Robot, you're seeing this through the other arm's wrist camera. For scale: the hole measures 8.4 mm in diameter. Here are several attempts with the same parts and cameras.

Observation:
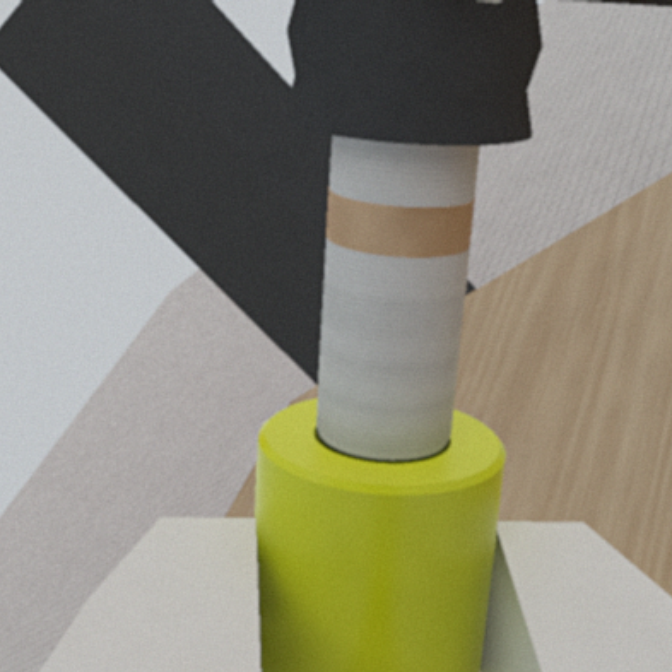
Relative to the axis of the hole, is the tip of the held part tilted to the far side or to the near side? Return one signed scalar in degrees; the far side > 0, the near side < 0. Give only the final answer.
0
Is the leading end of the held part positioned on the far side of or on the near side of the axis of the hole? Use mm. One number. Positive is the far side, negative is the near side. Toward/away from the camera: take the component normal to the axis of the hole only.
0
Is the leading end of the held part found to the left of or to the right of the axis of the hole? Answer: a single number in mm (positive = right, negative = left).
0

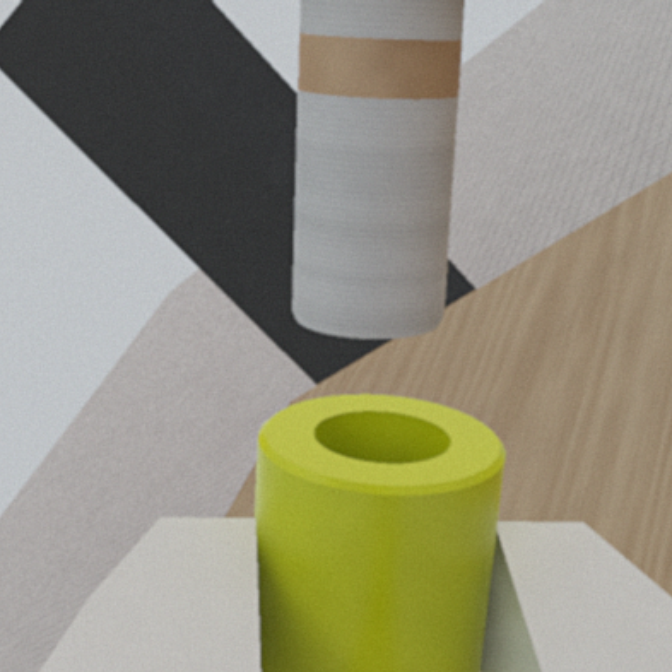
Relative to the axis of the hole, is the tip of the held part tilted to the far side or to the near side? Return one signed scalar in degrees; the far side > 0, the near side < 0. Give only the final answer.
-2
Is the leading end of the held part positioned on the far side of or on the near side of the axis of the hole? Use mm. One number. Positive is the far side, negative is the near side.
-5
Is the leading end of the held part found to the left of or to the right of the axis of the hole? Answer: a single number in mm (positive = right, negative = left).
-1

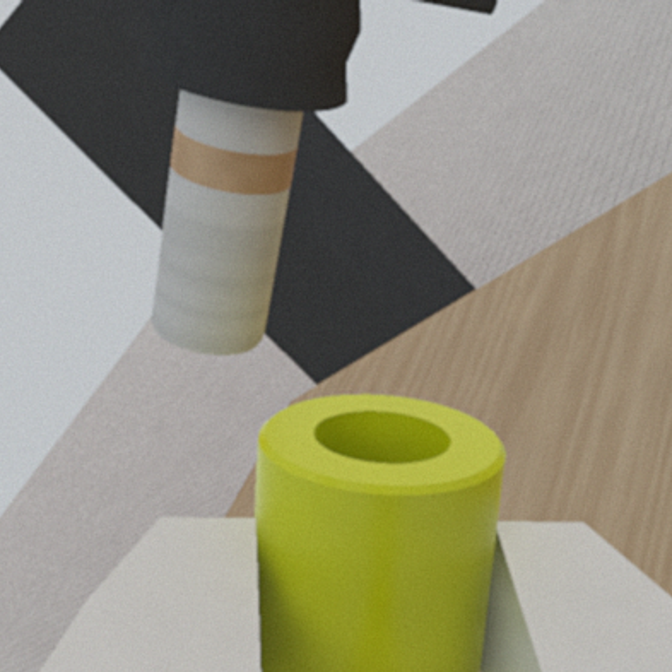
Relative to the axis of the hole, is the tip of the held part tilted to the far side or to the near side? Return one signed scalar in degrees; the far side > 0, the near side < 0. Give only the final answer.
7
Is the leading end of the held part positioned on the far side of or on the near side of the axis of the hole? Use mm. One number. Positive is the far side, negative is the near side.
17
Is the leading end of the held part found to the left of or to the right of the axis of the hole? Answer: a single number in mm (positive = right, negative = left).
-12

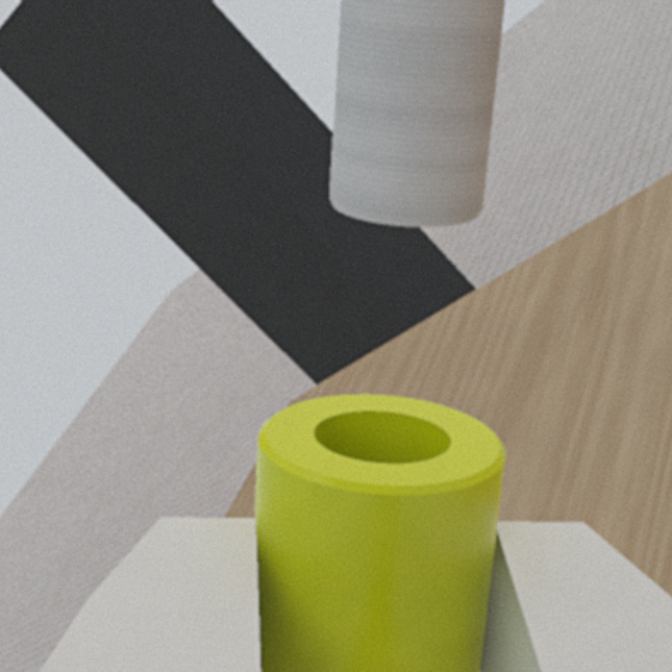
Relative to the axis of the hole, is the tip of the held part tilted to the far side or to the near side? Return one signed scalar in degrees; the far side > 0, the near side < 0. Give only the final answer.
2
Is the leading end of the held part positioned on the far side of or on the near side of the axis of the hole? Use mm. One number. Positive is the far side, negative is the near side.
-4
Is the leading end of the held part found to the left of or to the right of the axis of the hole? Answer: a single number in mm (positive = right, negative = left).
0

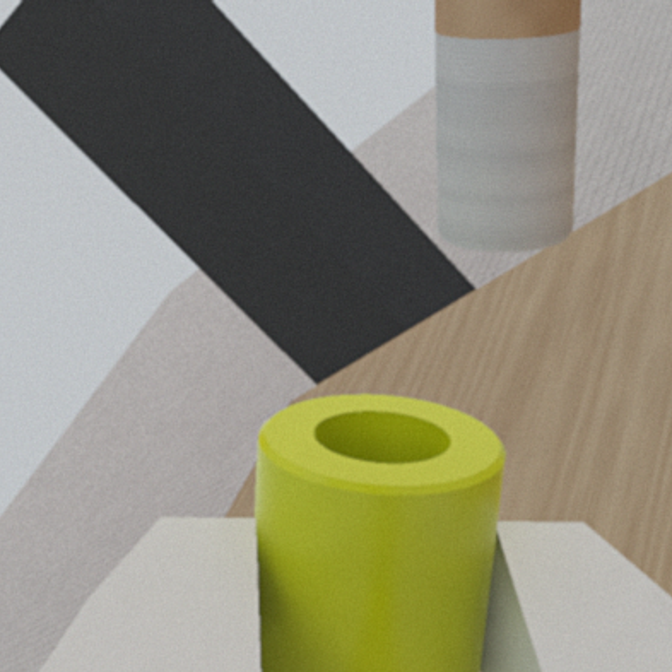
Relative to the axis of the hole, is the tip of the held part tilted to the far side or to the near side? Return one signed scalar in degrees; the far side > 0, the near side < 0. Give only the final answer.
4
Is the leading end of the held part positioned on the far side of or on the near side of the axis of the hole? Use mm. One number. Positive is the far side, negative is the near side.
5
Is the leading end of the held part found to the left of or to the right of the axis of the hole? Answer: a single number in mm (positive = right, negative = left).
6
